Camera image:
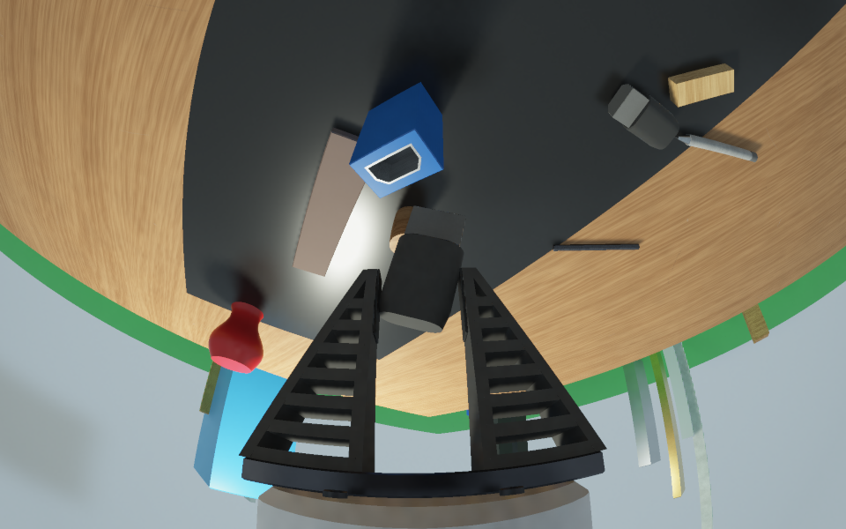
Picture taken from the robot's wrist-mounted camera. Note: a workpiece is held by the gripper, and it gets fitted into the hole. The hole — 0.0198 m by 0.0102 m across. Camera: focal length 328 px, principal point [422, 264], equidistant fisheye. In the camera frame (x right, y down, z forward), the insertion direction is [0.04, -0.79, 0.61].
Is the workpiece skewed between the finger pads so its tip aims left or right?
Right
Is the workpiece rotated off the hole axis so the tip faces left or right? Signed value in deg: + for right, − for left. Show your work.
Tip at [439, 217]
30 mm back along its center line: [418, 291]
If it were straight, that would be at [439, 285]
The difference has a component of 18.8 px left
At about 3.12 px/mm, that's 18.8 / 3.12 = 6.0 mm
Its rear end leans asin(6.0 / 30) = 12° that way, so its tip points right
So: 12
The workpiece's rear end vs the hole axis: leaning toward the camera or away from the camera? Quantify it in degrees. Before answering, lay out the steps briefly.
If it were straight, the workpiece would be seen about 44° from end-on
It's seen about 56° from end-on
Its rear end leans 56 - 44 = 12° away from the camera, so its tip points toward the camera
So: Away, 12 deg
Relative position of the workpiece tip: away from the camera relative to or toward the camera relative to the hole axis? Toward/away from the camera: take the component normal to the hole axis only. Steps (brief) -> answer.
Tip at [439, 217], hole at [395, 166]
Gap along the axis ≈ 17.5 mm
Pushed straight in, it lands at [439, 188]
Its miss has a component of 18.2 px away from the camera
Scale that way ≈ 1.98 px/mm
Offset = 18.2 / 1.98 = 9.2 mm
So: Away
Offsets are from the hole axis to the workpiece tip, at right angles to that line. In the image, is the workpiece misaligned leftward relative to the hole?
No
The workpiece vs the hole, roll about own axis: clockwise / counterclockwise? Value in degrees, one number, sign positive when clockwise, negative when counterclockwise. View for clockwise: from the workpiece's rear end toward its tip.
31
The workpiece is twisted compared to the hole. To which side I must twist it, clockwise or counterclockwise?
Counterclockwise
